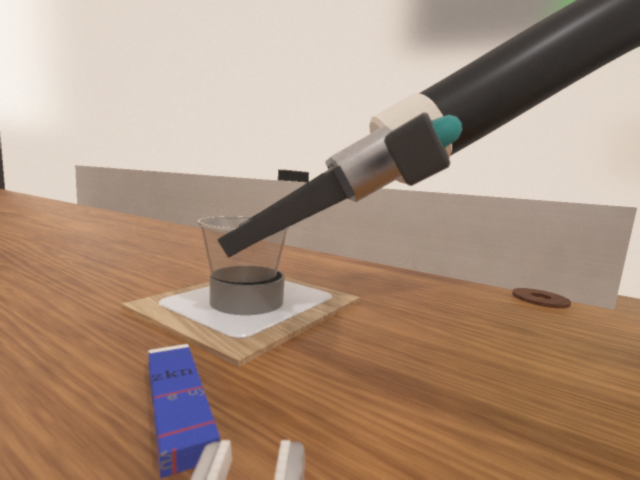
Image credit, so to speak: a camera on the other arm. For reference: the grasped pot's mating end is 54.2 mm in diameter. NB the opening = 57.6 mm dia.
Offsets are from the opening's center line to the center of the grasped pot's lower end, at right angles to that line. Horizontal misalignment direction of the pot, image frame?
left

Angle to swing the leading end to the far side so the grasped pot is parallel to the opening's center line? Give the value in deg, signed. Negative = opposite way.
0.0

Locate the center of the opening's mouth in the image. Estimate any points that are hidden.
[248, 274]

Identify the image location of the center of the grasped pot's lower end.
[244, 273]

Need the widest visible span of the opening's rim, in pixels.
70 px

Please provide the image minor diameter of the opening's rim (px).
19 px

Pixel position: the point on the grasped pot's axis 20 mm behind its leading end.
[244, 249]

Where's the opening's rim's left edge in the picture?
[212, 274]

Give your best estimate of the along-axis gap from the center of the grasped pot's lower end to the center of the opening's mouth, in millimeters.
1.0 mm

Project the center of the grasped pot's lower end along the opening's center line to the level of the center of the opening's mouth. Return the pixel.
[244, 274]
